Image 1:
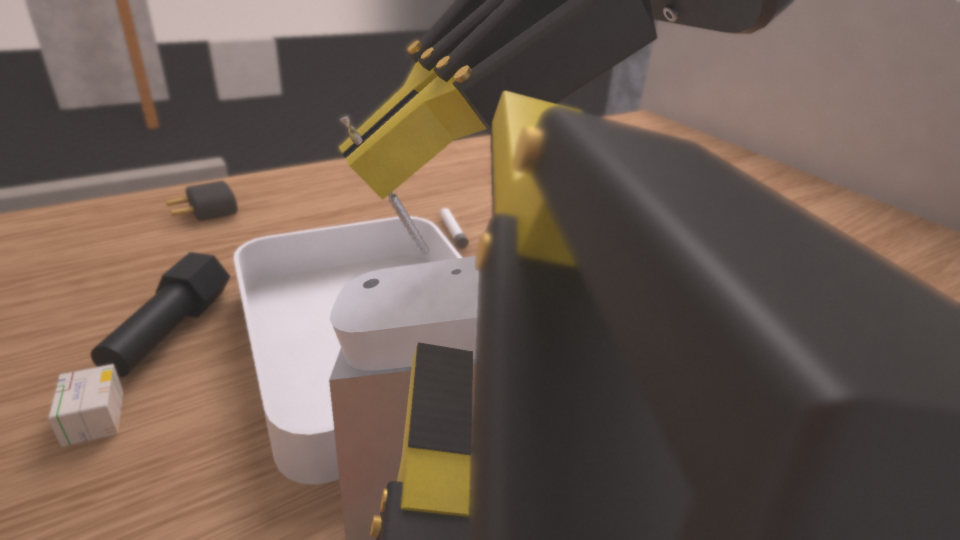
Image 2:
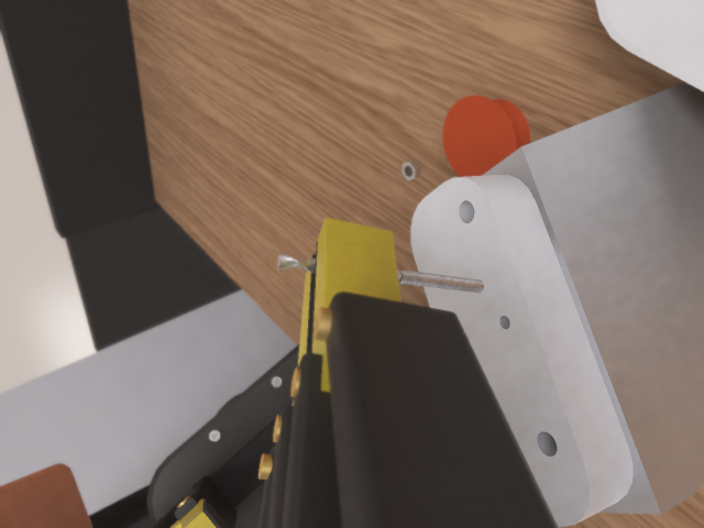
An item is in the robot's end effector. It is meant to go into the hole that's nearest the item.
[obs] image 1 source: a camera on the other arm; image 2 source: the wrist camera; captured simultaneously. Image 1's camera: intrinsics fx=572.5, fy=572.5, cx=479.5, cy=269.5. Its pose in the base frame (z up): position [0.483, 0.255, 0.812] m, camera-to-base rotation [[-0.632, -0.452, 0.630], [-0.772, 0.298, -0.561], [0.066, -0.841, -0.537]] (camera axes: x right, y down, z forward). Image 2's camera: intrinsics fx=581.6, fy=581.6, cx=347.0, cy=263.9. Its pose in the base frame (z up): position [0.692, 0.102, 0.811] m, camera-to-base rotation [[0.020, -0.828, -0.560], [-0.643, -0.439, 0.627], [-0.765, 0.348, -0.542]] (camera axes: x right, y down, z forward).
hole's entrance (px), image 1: (456, 271)
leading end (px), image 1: (425, 252)
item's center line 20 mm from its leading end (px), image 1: (394, 201)
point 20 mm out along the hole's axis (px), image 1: (443, 217)
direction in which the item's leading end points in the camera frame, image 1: [0.43, 0.76, 0.49]
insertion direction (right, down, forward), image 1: [0.18, 0.83, 0.52]
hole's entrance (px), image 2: (504, 322)
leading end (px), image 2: (480, 286)
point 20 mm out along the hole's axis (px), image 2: (439, 338)
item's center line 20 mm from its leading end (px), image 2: (405, 277)
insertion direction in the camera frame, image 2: [0.86, -0.12, 0.50]
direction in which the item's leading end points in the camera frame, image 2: [0.91, 0.12, 0.41]
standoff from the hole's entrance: 6.8 mm
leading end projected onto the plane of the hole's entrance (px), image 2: (502, 282)
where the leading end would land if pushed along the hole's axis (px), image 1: (430, 269)
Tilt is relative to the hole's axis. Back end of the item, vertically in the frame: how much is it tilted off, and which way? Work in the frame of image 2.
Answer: 15°, up
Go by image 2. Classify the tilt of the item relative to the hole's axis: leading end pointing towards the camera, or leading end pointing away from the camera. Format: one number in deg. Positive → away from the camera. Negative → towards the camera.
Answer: -3
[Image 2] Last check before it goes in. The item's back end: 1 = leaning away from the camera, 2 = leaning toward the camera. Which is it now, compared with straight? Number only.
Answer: 1
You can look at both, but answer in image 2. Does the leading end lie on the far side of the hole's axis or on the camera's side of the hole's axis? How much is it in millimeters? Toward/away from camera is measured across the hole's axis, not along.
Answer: 2.3 mm to the camera's side
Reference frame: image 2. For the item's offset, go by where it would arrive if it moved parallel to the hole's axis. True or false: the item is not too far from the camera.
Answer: True
